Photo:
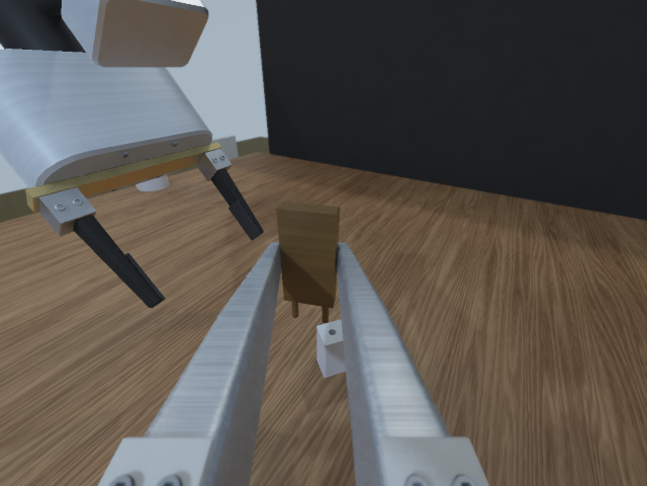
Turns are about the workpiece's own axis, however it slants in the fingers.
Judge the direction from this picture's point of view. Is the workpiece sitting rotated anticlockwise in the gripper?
No
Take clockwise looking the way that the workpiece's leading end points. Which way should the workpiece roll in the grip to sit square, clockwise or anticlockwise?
Anticlockwise
